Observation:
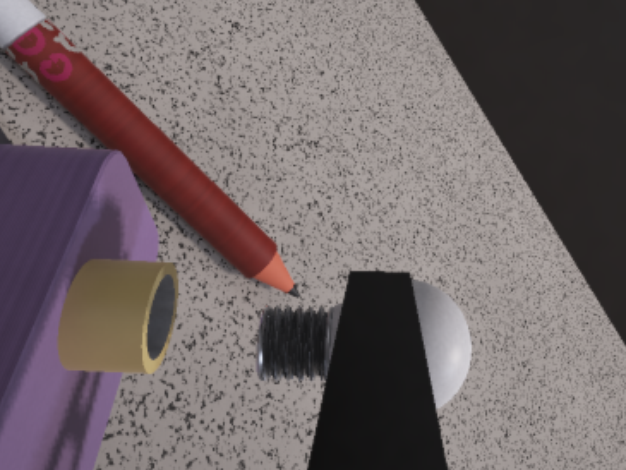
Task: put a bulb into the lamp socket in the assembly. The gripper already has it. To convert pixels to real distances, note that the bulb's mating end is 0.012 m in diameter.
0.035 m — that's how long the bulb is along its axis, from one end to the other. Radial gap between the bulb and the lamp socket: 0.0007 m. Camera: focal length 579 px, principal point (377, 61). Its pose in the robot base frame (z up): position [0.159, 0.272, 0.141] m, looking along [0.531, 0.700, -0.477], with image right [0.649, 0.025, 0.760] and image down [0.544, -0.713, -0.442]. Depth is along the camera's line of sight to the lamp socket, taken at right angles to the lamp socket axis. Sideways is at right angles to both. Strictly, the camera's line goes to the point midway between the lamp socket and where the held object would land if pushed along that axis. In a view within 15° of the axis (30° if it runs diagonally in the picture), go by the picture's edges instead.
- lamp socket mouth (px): (161, 316)
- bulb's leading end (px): (263, 342)
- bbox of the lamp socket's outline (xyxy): [146, 274, 174, 359]
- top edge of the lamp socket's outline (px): (169, 274)
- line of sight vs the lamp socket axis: 74°
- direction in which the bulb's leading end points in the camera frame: [-1.00, -0.01, 0.01]
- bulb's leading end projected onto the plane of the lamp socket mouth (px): (159, 337)
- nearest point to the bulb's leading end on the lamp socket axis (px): (264, 320)
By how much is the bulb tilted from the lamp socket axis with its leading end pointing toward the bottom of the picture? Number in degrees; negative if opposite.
2
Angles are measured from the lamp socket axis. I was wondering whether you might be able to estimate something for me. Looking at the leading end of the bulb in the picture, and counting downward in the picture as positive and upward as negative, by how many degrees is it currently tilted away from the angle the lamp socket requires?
+2°
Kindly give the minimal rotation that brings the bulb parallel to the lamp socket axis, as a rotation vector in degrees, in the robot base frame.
[0, 3, 0]
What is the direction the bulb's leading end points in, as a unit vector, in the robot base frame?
[-0.65, -0.01, -0.76]
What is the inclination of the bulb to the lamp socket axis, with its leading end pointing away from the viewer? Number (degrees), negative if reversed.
3
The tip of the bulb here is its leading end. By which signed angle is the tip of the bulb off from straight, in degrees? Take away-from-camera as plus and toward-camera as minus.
+3°
